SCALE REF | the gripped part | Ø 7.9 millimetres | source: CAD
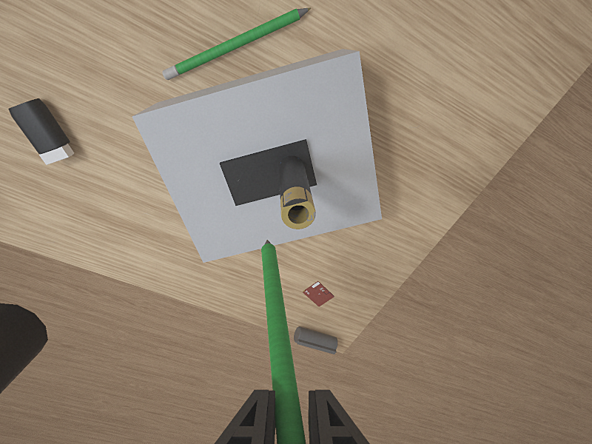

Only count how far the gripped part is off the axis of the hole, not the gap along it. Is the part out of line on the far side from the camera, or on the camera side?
On the far side from the camera, 13.8 mm.
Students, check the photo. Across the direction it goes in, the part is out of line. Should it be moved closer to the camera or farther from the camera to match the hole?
Closer
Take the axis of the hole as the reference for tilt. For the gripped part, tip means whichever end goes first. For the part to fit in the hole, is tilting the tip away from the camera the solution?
No
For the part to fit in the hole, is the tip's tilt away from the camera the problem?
Yes
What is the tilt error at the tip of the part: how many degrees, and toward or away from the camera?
2° away from the camera
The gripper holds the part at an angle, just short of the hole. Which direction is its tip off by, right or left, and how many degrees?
Left, 4 degrees
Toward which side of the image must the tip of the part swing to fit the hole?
Right
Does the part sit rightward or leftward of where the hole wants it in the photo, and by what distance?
Leftward, 18.4 mm
